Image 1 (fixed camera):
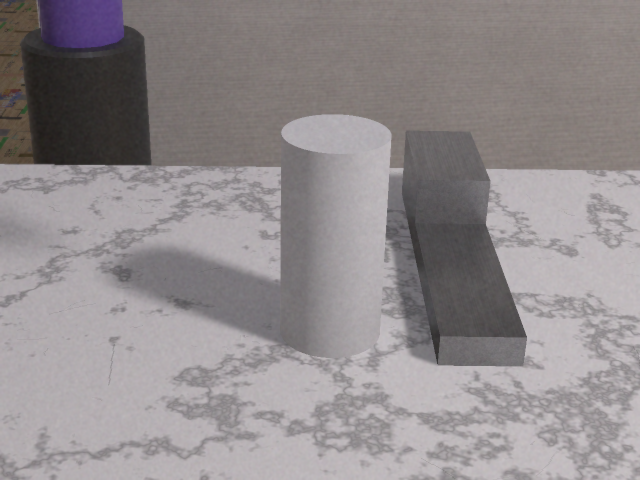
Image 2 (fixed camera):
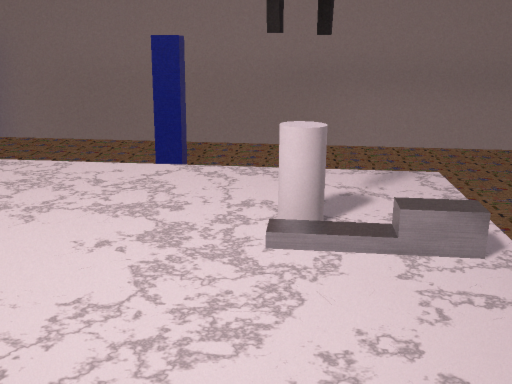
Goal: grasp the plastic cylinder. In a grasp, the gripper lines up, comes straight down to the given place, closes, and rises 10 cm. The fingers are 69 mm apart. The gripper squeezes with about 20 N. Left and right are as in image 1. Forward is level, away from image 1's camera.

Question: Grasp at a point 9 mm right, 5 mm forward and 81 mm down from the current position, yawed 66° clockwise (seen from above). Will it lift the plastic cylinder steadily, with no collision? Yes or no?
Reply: Yes
